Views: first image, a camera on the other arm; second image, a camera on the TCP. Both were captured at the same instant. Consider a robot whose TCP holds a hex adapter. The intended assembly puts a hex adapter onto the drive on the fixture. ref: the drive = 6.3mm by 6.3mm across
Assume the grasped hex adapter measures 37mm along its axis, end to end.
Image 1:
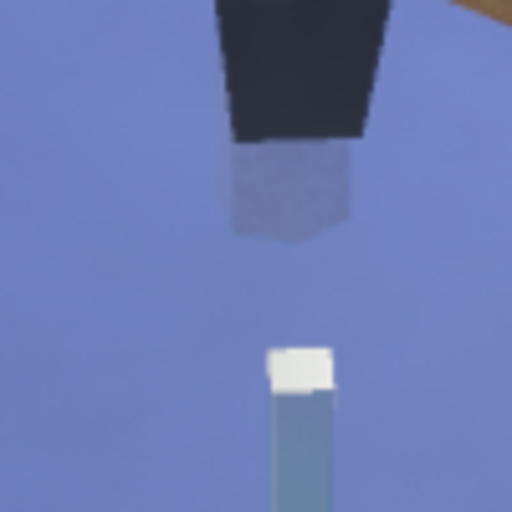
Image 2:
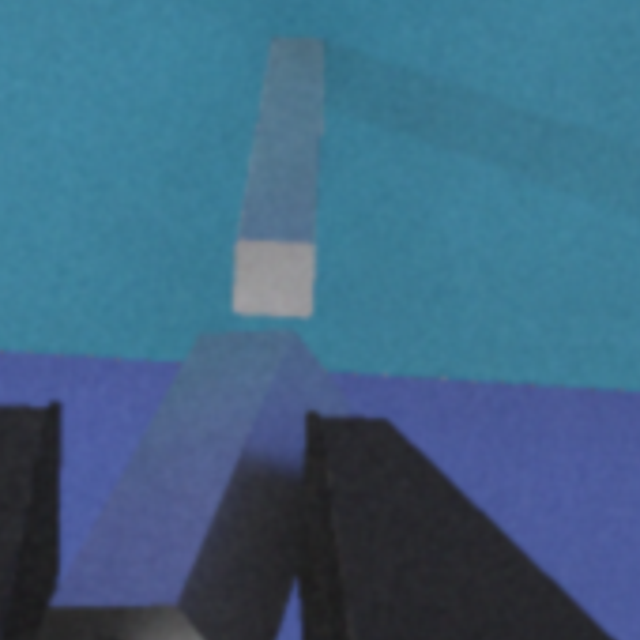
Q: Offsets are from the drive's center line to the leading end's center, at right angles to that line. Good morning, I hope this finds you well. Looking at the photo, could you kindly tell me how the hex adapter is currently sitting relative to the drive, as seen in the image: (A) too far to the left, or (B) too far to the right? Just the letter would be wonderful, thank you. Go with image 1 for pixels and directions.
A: A
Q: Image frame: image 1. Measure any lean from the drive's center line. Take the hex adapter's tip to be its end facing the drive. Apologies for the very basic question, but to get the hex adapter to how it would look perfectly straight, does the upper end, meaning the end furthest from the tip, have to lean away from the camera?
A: No
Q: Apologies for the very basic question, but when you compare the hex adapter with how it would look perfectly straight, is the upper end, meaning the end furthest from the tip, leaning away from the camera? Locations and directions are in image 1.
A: Yes
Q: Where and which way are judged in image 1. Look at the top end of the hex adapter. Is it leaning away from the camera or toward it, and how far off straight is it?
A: Away from the camera, 7.6 degrees
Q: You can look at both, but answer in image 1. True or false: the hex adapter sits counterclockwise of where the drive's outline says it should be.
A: False.
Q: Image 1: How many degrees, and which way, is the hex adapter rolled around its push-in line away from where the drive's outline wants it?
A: 20.2° clockwise.
